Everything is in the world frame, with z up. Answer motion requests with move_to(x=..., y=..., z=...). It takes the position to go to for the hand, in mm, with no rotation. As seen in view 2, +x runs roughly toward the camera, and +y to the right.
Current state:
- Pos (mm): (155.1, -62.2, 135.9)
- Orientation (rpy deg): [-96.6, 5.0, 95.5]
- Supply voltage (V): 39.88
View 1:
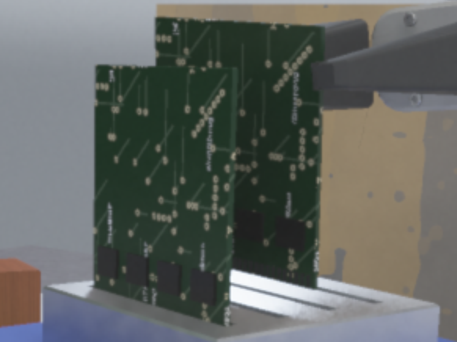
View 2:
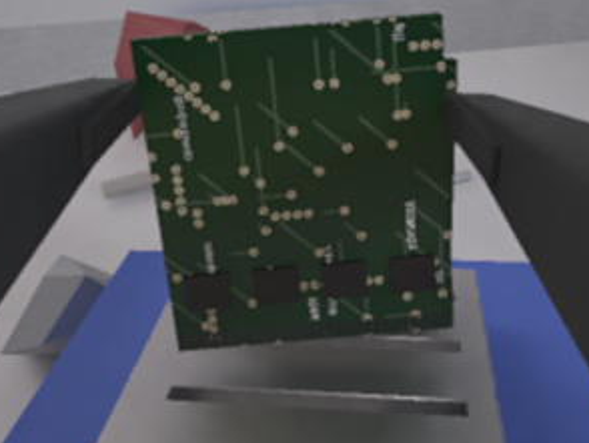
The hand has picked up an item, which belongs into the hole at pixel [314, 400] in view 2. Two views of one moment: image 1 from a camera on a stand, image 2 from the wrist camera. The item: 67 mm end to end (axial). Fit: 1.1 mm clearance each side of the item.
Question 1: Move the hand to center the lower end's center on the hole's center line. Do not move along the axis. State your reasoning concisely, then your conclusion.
Now at (155.1, -62.2, 135.9)
Move by (9.9, 0.2, 0.0)
x: 155.1 + 9.9 = 165.0
y: -62.2 + 0.2 = -62.0
z: 135.9 + 0.0 = 135.9
Answer: move_to(x=165.0, y=-62.0, z=135.9)
